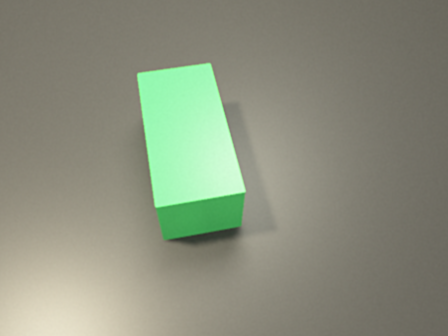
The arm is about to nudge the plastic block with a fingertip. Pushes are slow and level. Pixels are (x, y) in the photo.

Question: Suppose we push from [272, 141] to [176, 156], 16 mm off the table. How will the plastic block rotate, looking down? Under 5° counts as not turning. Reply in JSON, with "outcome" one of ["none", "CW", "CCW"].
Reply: {"outcome": "none"}
